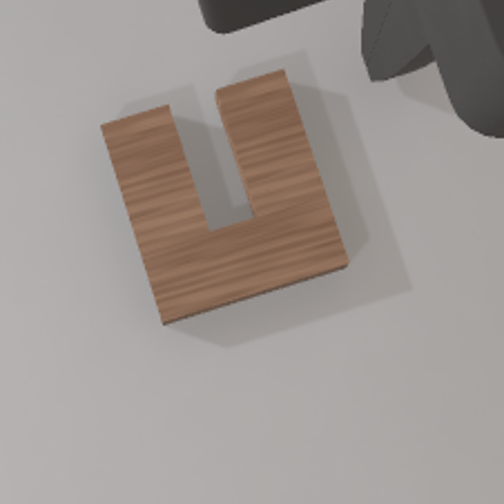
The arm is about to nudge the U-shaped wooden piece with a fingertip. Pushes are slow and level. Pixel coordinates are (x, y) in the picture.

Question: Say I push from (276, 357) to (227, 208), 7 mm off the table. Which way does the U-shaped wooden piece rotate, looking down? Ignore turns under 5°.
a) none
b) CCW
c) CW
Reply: a

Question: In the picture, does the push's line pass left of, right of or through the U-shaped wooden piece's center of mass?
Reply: Through it

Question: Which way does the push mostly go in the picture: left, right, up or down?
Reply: up
